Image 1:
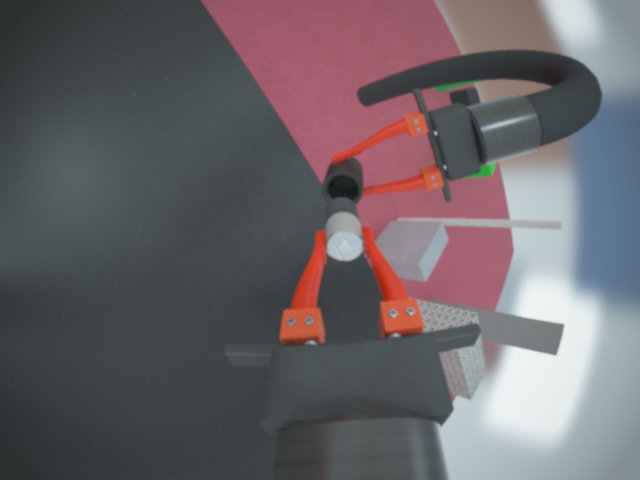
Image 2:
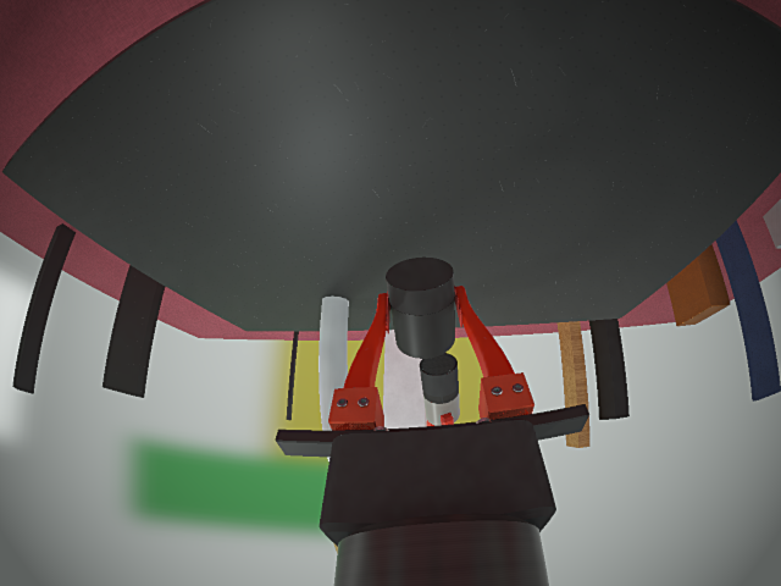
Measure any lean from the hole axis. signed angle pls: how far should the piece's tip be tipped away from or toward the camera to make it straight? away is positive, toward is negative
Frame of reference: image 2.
-7°

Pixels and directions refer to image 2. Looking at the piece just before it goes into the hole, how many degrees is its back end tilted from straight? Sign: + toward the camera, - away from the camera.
+7°

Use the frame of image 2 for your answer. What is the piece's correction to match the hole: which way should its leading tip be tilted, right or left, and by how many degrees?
Right, 2 degrees

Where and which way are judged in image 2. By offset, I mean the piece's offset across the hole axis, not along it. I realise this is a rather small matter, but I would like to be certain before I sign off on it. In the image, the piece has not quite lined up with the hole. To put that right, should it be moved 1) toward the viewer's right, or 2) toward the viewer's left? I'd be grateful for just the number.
2

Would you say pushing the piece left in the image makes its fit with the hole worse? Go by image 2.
No

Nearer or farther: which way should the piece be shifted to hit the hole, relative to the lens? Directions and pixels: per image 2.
Nearer

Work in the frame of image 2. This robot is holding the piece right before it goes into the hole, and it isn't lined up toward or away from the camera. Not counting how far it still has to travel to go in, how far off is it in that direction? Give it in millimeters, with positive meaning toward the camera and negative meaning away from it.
-1.9 mm

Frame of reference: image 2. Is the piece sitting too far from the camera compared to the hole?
Yes
